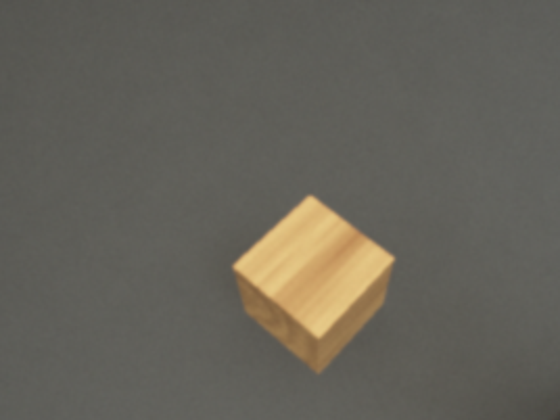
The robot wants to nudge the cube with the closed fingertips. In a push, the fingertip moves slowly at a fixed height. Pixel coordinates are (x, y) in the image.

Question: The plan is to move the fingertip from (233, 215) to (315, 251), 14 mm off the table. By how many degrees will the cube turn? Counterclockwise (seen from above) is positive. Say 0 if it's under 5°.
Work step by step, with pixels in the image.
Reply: In the image, it goes mostly right.
The center of mass is at (314, 286).
The push's line passes above the center of mass.
Pushing right, above the center of mass, turns it clockwise.
Answer: -20
